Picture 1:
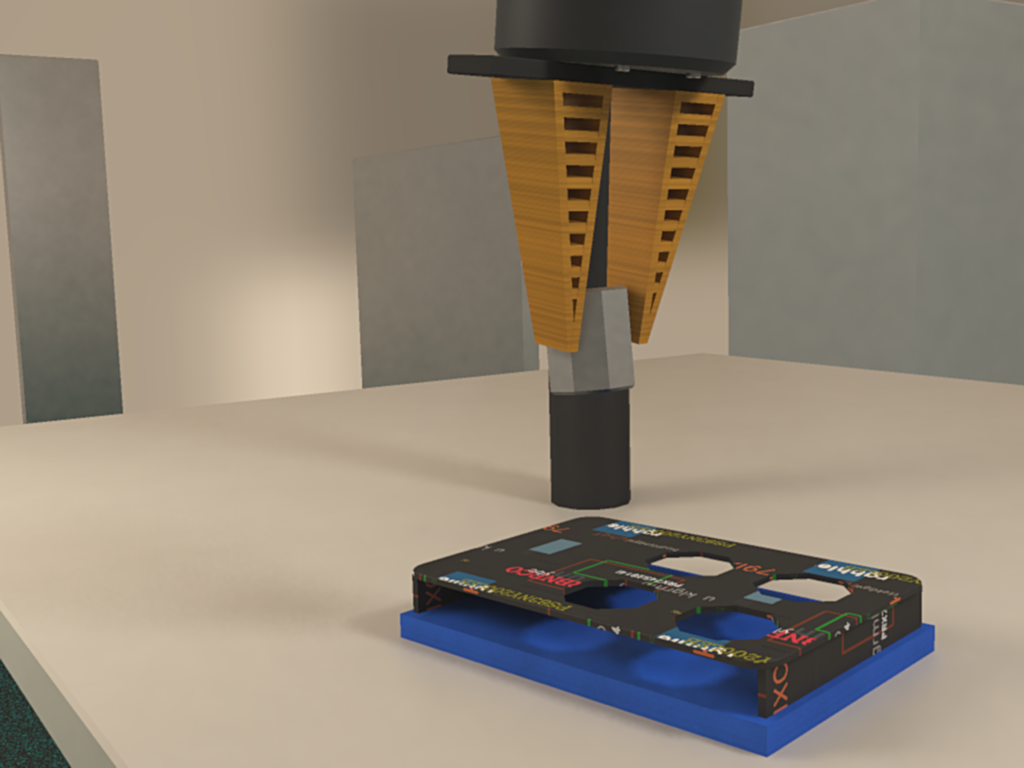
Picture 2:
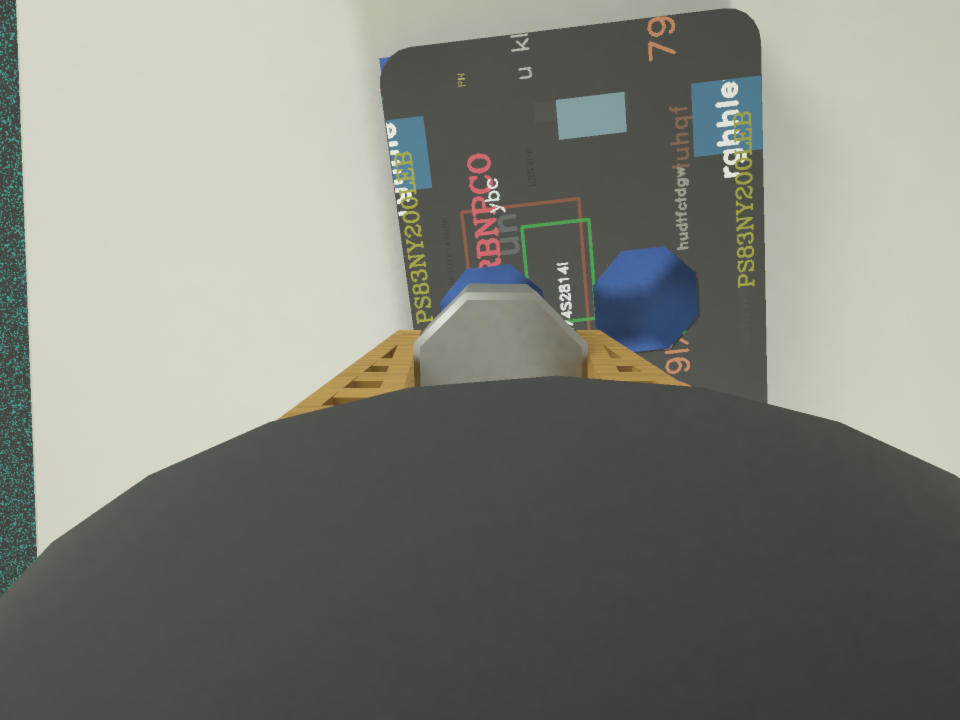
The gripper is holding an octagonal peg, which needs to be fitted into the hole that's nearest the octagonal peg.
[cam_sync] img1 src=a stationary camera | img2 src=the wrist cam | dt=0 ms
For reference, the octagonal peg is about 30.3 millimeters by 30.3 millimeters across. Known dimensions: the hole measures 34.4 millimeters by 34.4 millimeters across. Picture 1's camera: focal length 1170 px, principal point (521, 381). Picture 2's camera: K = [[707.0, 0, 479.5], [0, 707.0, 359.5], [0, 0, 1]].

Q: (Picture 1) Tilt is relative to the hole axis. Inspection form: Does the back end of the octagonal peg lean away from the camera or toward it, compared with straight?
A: The back end leans 3° away from the camera.

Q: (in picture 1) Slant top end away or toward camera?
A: toward

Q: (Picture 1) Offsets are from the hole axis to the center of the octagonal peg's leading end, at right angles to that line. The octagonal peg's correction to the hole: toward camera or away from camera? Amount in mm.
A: Toward camera, 4 mm.

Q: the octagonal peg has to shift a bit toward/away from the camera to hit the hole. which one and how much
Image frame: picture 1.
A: toward, 4 mm

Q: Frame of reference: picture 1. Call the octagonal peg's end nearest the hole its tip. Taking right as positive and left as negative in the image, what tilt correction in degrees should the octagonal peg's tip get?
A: -4°

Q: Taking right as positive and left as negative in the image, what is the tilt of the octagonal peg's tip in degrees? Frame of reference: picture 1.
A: 4°
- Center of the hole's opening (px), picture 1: (610, 593)
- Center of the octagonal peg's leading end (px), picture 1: (593, 390)
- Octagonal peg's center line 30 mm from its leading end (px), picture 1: (586, 307)
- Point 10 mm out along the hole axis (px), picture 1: (610, 567)
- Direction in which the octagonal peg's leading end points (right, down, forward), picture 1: [0.09, 0.99, 0.06]
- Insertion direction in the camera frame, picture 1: [0.03, 0.99, 0.12]
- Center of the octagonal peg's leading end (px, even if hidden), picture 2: (497, 351)
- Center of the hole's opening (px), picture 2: (493, 318)
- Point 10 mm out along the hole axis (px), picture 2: (494, 324)
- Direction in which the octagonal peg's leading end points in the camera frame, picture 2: [0.01, -0.15, 0.99]
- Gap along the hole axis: 75 mm
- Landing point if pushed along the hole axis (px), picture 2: (491, 299)
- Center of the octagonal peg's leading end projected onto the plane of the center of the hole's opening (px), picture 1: (597, 590)

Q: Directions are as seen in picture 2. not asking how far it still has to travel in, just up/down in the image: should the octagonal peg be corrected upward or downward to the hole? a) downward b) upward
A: a

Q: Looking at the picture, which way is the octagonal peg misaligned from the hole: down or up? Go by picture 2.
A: Up
